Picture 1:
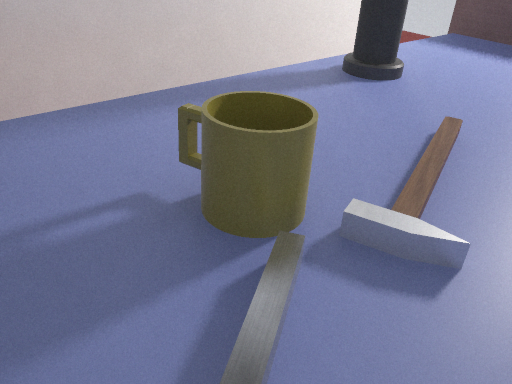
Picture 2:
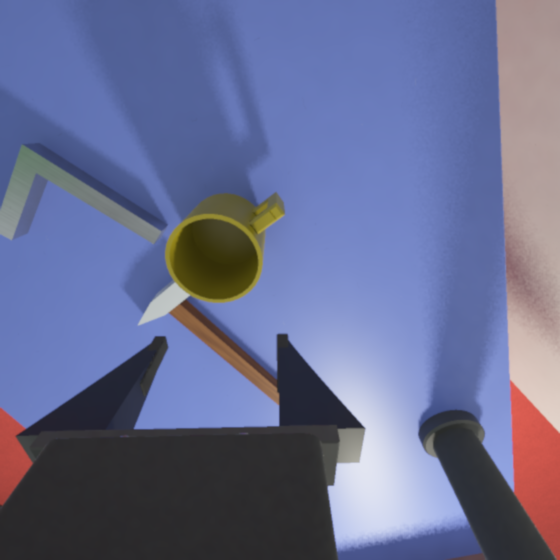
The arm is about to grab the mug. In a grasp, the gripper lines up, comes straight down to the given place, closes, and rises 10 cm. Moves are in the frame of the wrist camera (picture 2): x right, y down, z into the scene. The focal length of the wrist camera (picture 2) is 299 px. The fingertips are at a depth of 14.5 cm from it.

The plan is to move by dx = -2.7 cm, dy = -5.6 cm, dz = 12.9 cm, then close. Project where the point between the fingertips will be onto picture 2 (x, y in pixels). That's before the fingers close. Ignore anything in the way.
(220, 251)

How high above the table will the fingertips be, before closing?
4.1 cm

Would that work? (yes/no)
no
